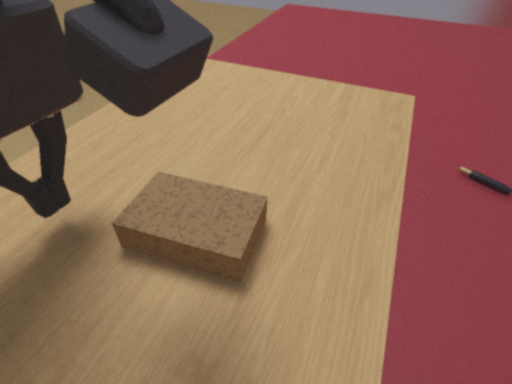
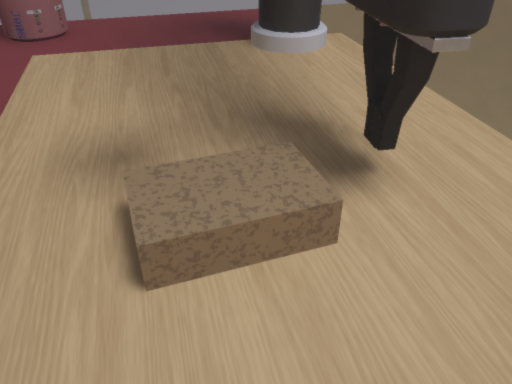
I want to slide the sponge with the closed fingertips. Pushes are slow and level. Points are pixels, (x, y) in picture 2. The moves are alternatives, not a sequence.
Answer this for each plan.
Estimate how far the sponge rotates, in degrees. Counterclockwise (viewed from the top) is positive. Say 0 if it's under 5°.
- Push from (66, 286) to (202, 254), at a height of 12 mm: 14
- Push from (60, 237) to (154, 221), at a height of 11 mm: 0
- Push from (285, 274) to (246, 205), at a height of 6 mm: 33
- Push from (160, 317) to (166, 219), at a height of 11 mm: -36
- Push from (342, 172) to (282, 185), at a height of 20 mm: 0
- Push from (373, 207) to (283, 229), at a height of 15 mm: -18
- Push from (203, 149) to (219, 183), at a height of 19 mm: 0
